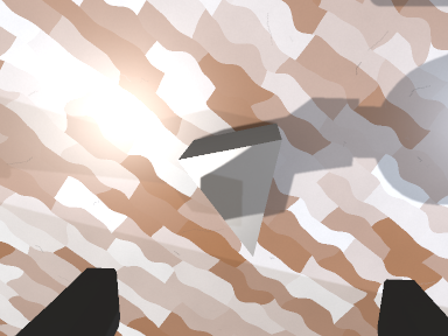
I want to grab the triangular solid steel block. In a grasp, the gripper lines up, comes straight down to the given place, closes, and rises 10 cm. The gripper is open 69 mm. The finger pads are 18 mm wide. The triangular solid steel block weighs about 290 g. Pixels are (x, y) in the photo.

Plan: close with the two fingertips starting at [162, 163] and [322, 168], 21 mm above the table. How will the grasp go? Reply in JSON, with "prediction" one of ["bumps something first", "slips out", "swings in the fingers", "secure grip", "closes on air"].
{"prediction": "secure grip"}
